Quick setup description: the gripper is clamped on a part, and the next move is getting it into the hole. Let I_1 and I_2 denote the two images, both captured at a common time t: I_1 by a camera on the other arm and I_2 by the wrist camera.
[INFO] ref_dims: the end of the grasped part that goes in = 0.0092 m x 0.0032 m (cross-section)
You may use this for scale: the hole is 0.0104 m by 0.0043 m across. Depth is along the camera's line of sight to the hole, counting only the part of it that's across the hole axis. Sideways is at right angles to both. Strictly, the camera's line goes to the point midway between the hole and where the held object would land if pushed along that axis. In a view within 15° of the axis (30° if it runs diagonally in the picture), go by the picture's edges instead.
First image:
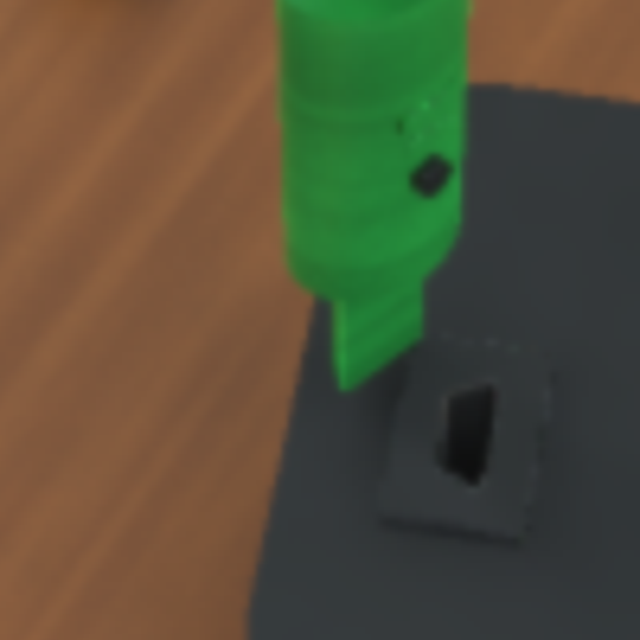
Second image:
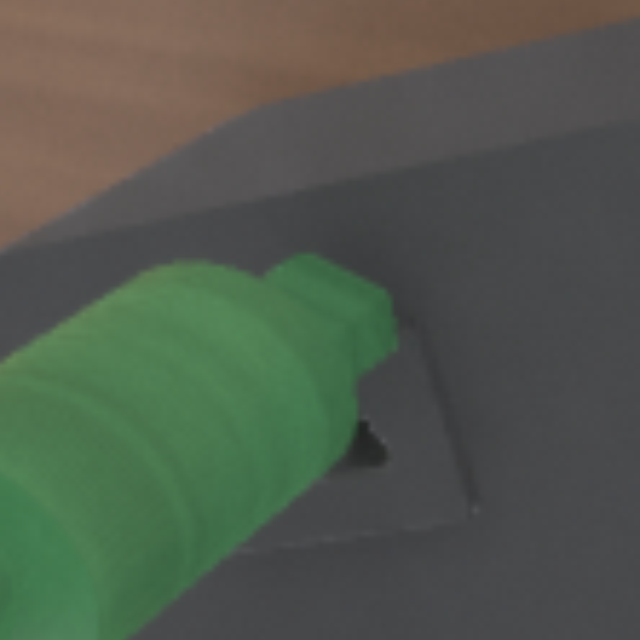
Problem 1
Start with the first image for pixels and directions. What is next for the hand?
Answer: Swing the part's rear end 3.8 deg nearer to the camera, pivoting on its tip. Turn it 37.7 deg anticlockwise, as seen from its rear end. Move the part 8.5 mm to the right and 7.0 mm nearer to the camera. Then guide it straight in.
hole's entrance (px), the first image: (466, 430)
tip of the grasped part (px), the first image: (371, 354)
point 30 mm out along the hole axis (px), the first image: (481, 227)
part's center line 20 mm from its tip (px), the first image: (372, 206)
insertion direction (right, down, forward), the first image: [0.02, 0.46, 0.89]
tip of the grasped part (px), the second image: (339, 293)
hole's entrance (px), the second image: (308, 445)
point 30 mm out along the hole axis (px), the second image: (70, 631)
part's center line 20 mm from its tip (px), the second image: (204, 391)
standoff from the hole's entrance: 0.7 mm
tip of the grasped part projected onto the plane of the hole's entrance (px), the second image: (344, 289)
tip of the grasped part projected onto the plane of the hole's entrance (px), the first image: (371, 358)
